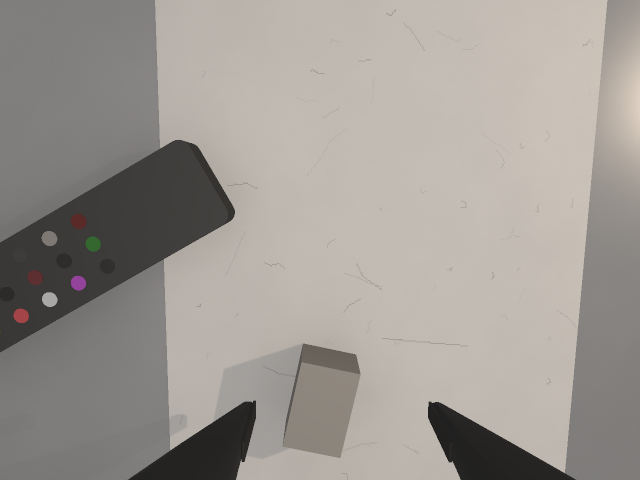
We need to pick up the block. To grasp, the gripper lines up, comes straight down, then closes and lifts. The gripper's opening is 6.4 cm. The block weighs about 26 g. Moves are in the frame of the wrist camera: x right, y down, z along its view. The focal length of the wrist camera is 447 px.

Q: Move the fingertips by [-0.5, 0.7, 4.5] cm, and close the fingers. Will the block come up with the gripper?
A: Yes.

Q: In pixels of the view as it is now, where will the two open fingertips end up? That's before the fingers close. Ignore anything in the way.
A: [258, 387] and [393, 387]
